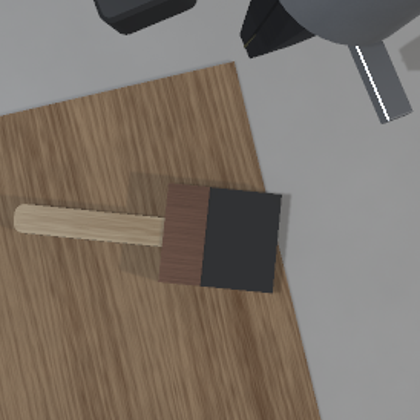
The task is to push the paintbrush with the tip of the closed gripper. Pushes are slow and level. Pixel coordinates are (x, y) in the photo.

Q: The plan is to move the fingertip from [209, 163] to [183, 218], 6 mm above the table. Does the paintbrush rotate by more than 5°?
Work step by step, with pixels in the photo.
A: In the photo, it goes mostly down.
The center of mass is at [176, 234].
The push's line passes through the center of mass.
Pushing down, through the center of mass, slides it with almost no turn.
Answer: No.
